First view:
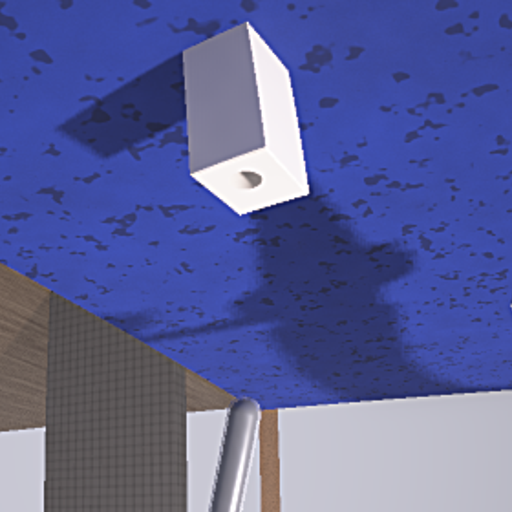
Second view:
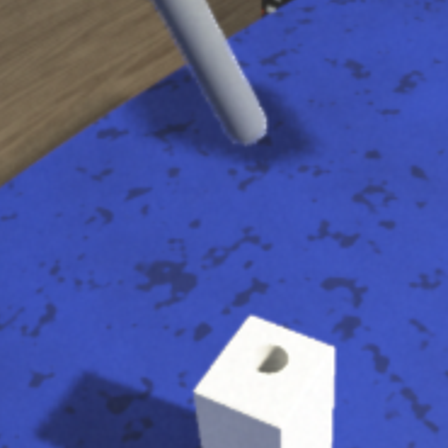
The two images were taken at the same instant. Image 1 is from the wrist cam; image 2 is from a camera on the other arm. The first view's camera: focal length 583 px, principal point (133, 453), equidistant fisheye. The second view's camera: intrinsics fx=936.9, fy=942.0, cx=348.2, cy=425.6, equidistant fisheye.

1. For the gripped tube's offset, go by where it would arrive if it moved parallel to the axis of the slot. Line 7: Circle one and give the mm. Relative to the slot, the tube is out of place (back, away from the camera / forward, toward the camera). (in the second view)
Back, away from the camera, 3.0 mm

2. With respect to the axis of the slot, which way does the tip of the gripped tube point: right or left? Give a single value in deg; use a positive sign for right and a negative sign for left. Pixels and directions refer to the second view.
22

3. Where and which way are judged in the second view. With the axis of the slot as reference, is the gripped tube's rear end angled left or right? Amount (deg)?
22° left

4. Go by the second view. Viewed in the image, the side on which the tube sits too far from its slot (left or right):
Left

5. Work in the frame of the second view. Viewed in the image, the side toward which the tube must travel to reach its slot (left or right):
Right
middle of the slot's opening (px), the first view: (245, 180)
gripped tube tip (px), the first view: (247, 396)
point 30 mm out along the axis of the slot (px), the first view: (253, 272)
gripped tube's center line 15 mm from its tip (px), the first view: (236, 453)
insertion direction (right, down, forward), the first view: [0.00, -0.99, 0.12]
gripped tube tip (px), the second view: (253, 139)
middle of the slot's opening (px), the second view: (269, 358)
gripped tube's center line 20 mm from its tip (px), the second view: (210, 61)
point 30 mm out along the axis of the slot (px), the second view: (265, 271)
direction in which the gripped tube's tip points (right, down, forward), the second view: [0.34, 0.55, 0.76]
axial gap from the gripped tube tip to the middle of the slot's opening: 64.0 mm
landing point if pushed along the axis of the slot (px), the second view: (262, 349)
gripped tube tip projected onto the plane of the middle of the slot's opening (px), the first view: (233, 180)
